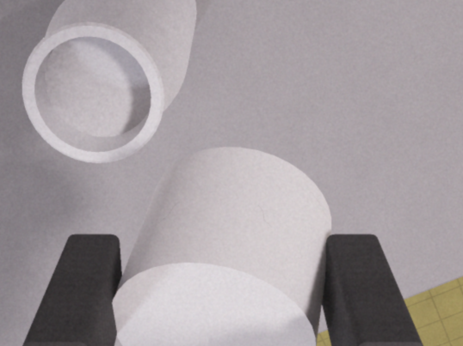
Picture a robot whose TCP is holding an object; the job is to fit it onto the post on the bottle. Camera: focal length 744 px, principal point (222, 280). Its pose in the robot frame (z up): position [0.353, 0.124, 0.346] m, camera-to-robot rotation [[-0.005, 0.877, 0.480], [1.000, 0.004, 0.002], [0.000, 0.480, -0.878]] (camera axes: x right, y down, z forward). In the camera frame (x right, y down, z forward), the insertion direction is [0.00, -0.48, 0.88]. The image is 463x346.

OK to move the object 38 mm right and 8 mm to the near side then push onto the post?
Not yet. That move goes the wrong way. Tilt the object's rear end 6 deg right and 21 deg to the near side, pivoting on its leading end. Move the object 38 mm left and 8 mm to the near side. Then slide it straight on.
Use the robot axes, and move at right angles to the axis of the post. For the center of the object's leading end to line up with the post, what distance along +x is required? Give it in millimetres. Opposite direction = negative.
-17
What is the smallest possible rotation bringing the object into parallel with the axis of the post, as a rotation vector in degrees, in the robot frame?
[-11, -19, 0]
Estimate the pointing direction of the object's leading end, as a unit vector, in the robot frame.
[-0.32, 0.18, -0.93]
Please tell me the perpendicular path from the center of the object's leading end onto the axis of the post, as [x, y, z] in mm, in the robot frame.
[-16.8, -35.5, 0.0]
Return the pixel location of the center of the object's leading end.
(241, 219)
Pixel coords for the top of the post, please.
(93, 96)
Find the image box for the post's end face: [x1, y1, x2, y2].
[24, 25, 161, 161]
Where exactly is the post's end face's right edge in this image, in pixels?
(159, 112)
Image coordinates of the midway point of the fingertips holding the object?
(222, 271)
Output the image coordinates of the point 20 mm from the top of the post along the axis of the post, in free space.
(79, 120)
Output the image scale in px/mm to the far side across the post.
4.0
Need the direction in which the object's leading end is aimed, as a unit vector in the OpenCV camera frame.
[0.19, -0.73, 0.66]
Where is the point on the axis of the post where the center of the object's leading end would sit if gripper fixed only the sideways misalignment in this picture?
(66, 142)
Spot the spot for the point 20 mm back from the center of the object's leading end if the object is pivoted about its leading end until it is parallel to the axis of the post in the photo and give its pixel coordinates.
(243, 262)
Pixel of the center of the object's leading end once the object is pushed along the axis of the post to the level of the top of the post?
(238, 163)
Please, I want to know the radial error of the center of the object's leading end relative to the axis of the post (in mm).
39 mm
